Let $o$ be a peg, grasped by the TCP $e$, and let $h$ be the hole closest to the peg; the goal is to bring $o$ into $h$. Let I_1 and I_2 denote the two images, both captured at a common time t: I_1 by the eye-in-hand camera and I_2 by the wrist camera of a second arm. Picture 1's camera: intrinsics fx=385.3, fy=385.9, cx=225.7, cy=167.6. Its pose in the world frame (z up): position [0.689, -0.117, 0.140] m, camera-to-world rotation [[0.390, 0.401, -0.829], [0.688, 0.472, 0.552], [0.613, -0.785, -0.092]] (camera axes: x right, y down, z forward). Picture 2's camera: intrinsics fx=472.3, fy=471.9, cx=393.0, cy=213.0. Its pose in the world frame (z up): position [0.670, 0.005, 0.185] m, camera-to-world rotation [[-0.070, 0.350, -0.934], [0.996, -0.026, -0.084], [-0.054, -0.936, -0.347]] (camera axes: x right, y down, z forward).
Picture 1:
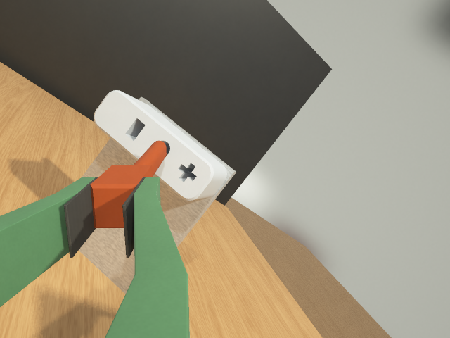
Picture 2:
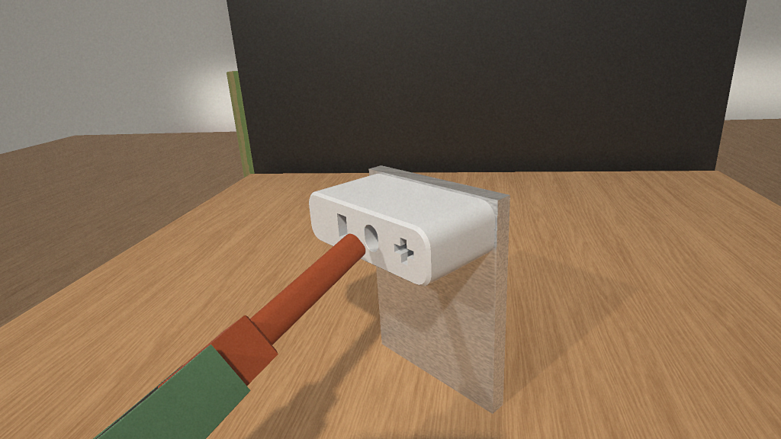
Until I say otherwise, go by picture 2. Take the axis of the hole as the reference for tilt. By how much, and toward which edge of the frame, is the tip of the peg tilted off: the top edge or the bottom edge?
15° toward the top edge

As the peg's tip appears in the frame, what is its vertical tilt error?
Tip tilted up

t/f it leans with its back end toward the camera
true

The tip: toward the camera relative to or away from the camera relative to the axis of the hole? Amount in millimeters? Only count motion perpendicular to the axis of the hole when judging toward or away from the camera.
toward, 3.2 mm

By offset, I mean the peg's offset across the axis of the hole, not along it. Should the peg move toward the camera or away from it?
away

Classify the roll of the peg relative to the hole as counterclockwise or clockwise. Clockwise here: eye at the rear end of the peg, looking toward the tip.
counterclockwise

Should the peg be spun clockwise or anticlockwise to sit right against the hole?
clockwise
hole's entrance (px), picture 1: [160, 150]
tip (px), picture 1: [159, 150]
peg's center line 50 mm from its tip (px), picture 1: [140, 175]
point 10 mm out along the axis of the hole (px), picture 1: [154, 149]
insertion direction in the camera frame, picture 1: [0.19, 0.03, 0.98]
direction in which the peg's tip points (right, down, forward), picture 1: [0.00, -0.26, 0.97]
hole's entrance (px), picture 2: [371, 238]
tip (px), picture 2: [355, 245]
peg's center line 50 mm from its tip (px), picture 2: [277, 317]
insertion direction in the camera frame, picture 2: [0.74, -0.27, 0.62]
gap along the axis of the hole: 11.1 mm
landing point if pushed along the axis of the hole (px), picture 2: [375, 237]
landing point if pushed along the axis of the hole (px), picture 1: [165, 151]
